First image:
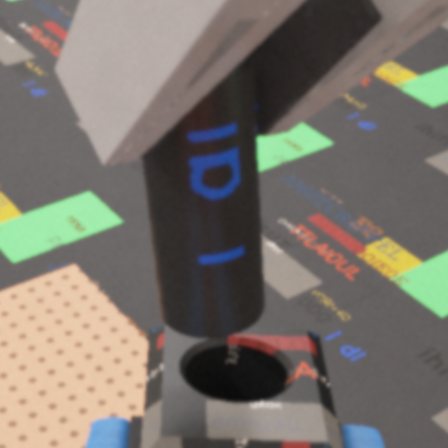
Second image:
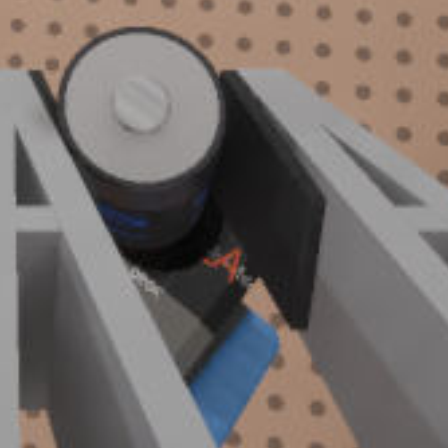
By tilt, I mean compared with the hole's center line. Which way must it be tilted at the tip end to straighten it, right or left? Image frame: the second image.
left
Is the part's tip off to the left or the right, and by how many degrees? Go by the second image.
The right, 8.8°
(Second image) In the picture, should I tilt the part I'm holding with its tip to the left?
Yes
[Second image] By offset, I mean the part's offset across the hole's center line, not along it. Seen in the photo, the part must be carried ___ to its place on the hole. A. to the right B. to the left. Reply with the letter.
A
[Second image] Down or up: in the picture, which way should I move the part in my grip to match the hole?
down
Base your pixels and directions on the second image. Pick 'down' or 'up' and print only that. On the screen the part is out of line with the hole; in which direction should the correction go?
down
